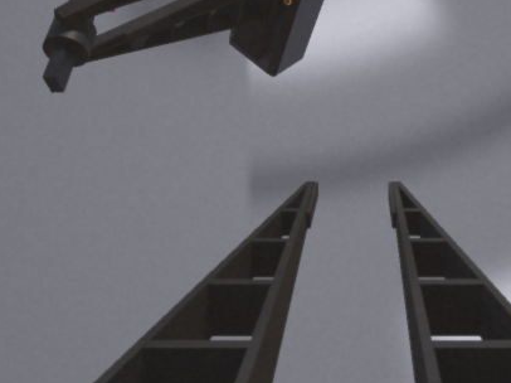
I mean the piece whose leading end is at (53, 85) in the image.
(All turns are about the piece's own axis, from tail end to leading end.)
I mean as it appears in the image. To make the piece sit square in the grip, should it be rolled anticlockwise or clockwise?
clockwise
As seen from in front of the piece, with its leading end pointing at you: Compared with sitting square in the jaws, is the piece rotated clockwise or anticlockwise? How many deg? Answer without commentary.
16° anticlockwise
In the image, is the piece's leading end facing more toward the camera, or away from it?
toward
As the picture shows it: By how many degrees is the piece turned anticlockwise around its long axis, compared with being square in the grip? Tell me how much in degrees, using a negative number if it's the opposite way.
16
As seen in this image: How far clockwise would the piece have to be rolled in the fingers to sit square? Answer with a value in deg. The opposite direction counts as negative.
16
